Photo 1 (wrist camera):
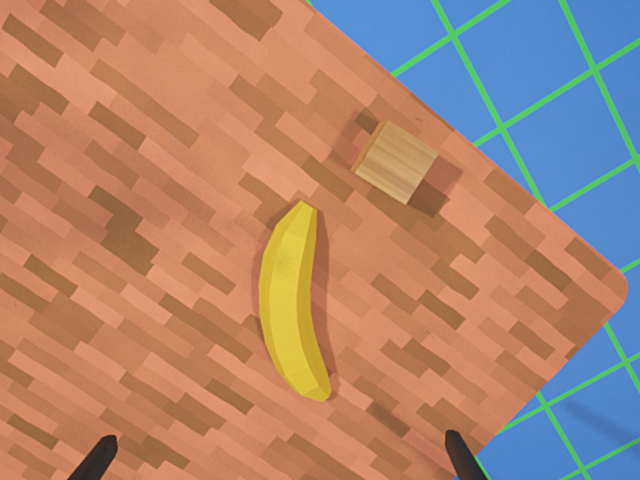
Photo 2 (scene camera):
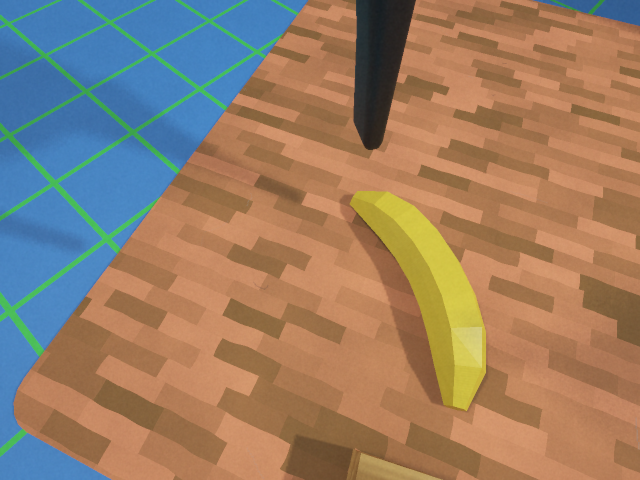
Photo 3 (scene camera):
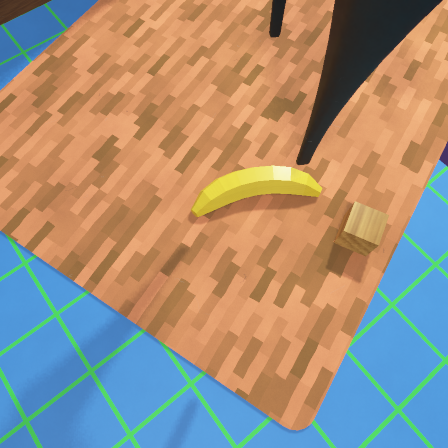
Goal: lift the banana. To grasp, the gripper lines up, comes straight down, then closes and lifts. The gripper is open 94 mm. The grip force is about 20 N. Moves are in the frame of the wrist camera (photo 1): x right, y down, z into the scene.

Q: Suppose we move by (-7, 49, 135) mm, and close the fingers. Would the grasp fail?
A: Yes

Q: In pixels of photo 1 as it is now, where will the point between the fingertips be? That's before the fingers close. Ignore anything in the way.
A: (289, 417)

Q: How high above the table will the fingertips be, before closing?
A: 11 mm
